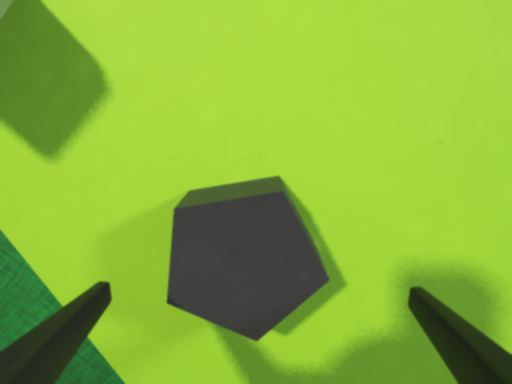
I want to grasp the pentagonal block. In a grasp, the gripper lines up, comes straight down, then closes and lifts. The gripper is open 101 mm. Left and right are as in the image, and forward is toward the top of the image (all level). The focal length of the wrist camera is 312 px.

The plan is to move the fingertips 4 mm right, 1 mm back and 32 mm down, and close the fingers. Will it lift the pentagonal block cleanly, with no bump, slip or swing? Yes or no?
Yes

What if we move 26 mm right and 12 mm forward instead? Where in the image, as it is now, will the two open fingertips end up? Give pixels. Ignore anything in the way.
(186, 259) and (495, 264)

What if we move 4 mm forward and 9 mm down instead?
(121, 266) and (398, 270)

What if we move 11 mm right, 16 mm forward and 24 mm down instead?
(159, 223) and (413, 227)
